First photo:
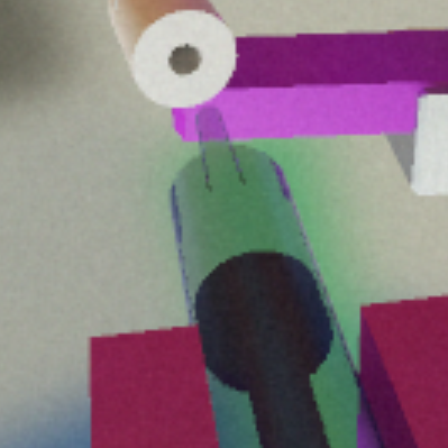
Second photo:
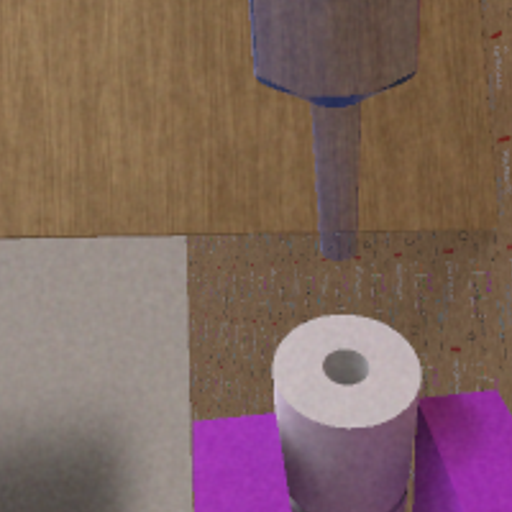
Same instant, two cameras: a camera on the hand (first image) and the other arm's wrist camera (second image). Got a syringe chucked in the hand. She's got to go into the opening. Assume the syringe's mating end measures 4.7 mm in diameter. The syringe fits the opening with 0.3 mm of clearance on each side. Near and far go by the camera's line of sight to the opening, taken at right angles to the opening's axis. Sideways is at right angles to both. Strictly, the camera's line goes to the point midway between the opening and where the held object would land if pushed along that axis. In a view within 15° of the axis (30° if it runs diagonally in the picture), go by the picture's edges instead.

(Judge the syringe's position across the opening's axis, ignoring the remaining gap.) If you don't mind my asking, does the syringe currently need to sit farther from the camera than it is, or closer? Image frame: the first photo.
closer
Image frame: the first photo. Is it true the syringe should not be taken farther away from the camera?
Yes
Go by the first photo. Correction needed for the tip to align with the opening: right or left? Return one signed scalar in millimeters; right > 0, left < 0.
0.9
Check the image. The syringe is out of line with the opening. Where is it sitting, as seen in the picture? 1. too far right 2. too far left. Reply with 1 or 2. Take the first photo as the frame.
2
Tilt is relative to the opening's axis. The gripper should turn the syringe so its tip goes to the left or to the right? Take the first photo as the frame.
So the tip goes to the left.
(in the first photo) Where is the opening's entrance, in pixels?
(185, 60)
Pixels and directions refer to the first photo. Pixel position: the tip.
(208, 117)
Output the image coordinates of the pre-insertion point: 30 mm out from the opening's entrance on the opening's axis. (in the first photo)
(237, 157)
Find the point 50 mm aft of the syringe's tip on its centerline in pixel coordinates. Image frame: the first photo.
(276, 377)
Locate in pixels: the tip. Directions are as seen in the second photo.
(338, 250)
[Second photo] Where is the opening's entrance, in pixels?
(346, 366)
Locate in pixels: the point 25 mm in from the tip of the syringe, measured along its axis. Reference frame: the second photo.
(334, 11)
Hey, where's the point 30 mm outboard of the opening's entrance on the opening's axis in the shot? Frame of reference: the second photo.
(353, 144)
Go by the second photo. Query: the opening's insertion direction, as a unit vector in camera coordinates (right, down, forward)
[0.05, 0.83, 0.56]
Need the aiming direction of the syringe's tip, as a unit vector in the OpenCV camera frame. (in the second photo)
[0.07, 0.89, 0.45]
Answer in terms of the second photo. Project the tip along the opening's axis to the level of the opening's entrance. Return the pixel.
(336, 363)
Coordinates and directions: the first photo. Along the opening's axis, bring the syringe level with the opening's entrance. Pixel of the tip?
(181, 66)
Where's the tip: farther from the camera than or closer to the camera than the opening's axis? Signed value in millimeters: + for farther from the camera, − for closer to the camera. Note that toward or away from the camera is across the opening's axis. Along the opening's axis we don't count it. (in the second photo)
0.4
